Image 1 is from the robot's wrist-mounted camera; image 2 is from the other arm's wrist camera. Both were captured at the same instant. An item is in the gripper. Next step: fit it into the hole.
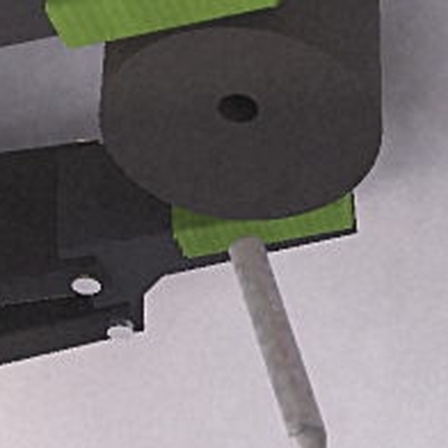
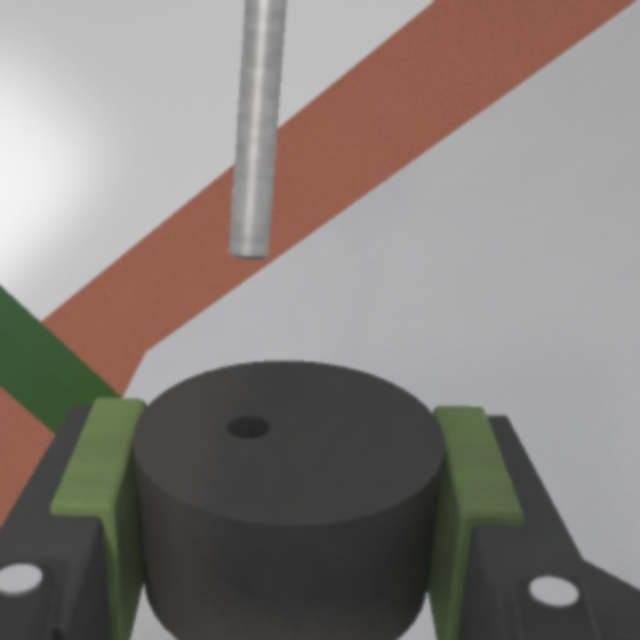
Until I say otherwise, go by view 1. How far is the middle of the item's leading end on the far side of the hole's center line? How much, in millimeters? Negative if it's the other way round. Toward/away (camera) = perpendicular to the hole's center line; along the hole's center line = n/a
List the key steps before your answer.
View 1: leading end at (244, 244), hole at (238, 108)
View 2: leading end at (248, 258), hole at (248, 427)
Let g be the gap along the axis, d the offset away from view 1's camera, and s the offset to the right in view 1
s ≈ 1.5 mm
In view 1 it looks 16.6 mm out along the axis: 0.75 g + 0.66 d = 16.6
In view 2 it looks 0.0 mm across the axis (right is positive): 0.94 d + 0.35 s = 0.0
Solving: g = 22.6 mm, d = -0.6 mm
Answer: -0.6

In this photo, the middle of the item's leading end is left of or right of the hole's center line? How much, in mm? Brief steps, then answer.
Leading end at (244, 244), hole at (238, 108)
Gap along the axis ≈ 22.5 mm
Pushed straight in, it lands at (248, 106)
Its miss has a component of 10.6 px right
Scale that way ≈ 7.34 px/mm
Offset = 10.6 / 7.34 = 1.4 mm
Answer: Right, 1.4 mm

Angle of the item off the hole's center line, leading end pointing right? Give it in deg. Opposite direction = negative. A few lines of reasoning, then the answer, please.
Leading end at (244, 244)
20 mm back along its center line: (287, 373)
If it were straight, that would be at (241, 379)
The difference has a component of 46.3 px right
At about 8.05 px/mm, that's 46.3 / 8.05 = 5.8 mm
Its rear end leans asin(5.8 / 20) = 17° that way, so its leading end points left
Answer: -17
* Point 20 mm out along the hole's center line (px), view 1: (234, 230)
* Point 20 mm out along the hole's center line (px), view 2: (248, 282)
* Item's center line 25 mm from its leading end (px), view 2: (263, 29)
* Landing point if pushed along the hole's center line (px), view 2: (248, 421)

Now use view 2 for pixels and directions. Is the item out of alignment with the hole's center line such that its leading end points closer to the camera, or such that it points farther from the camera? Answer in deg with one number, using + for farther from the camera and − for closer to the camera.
-16

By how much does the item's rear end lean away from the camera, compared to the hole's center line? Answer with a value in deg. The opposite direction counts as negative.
+16

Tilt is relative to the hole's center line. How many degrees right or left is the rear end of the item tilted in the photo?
4° right.

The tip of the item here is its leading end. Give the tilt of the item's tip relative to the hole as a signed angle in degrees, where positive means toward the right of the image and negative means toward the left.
-4°
